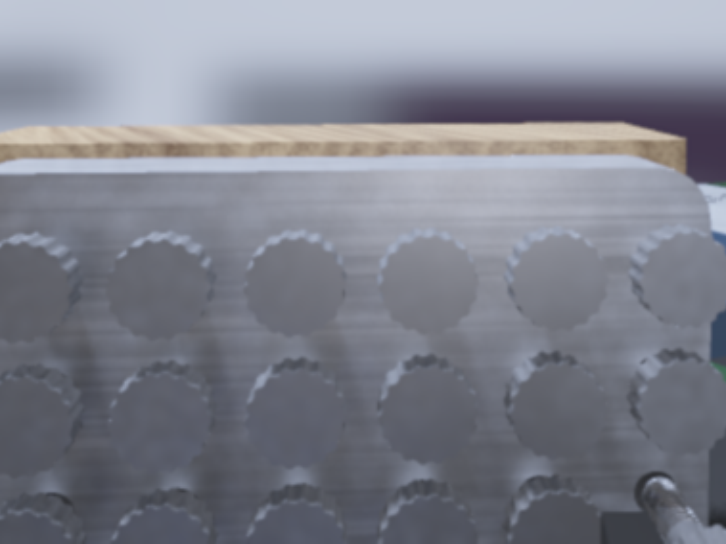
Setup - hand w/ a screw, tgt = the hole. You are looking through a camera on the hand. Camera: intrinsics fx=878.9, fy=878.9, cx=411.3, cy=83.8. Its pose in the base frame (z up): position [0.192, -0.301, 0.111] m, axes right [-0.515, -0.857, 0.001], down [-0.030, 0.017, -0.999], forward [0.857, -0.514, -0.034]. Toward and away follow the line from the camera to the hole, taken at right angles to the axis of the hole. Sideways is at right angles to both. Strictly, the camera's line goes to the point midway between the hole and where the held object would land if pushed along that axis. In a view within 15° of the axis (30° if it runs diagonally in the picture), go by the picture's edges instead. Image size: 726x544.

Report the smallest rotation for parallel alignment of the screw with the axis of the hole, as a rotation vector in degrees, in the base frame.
[-1, -2, 4]
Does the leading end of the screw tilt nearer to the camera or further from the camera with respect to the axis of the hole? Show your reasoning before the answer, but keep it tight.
Leading end at x=660, y=495
10 mm back along its center line: x=679, y=527
If it were straight, that would be at x=684, y=529
The difference has a component of 4.6 px nearer to the camera
At about 6.49 px/mm, that's 4.6 / 6.49 = 0.7 mm
Its rear end leans asin(0.7 / 10) = 4° that way, so its leading end points further from the camera
Answer: further
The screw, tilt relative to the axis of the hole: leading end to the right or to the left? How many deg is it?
2 deg right
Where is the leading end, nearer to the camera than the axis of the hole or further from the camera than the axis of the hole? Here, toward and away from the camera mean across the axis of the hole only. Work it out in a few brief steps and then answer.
Leading end at x=660, y=495, hole at x=655, y=492
Gap along the axis ≈ 2.3 mm
Pushed straight in, it lands at x=655, y=488
Its miss has a component of 3.8 px nearer to the camera
Scale that way ≈ 5.95 px/mm
Offset = 3.8 / 5.95 = 0.6 mm
Answer: nearer
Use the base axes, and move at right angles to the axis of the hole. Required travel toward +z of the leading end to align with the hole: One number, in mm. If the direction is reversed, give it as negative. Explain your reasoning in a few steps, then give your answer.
Move to the right ≈ -0.4 mm, along [-0.37, -0.73, 0.58]
Move further from the camera ≈ 0.6 mm, along [-0.26, -0.52, -0.82]
z: -0.4 × 0.58 + 0.6 × -0.82 = -0.7 mm
Answer: -0.7
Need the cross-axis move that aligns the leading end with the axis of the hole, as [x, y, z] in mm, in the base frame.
[0.0, 0.0, -0.8]
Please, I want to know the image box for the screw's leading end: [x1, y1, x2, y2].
[642, 477, 678, 513]
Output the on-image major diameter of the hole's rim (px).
44
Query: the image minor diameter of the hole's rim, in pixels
42
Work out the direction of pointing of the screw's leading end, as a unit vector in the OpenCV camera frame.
[0.00, 0.00, 1.00]
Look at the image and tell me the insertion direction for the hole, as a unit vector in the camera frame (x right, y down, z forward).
[-0.08, -0.03, 1.00]
